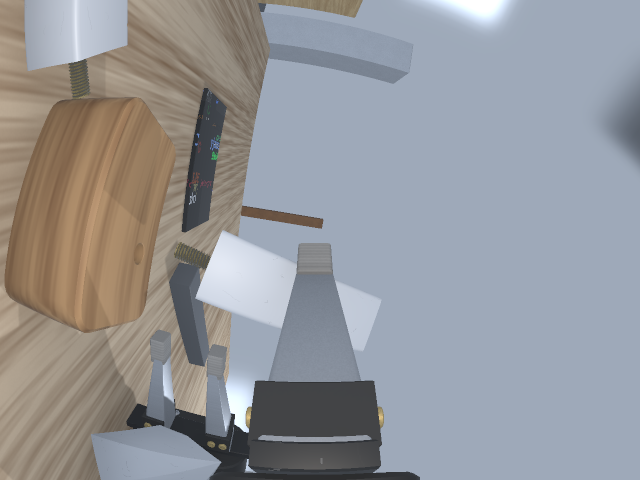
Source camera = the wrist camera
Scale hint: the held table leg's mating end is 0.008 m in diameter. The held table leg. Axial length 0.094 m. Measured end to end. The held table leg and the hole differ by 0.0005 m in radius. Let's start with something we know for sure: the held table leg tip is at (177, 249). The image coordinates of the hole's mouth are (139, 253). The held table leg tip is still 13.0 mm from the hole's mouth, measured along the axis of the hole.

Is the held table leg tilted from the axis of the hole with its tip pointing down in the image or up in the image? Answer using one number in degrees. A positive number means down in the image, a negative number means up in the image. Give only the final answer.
-13
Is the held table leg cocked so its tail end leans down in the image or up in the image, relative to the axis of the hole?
down
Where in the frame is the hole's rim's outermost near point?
(134, 252)
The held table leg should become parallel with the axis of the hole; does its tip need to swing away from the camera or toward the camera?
away
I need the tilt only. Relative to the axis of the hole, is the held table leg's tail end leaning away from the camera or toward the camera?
away
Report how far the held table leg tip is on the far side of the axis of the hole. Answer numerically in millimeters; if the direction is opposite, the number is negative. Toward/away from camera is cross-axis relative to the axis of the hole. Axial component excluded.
11
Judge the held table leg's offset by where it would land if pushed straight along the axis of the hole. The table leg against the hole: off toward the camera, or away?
away
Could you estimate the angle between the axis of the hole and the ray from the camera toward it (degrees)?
62
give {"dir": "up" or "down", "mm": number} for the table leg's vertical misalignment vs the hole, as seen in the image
{"dir": "up", "mm": 5}
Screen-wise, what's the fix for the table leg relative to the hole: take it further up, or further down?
Take it further down on the screen.
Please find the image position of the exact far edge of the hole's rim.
(143, 254)
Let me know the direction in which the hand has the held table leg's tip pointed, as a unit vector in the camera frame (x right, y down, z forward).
[-0.88, -0.39, -0.25]
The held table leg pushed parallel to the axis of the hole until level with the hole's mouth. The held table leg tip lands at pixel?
(152, 244)
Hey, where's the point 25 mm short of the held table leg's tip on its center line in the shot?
(228, 271)
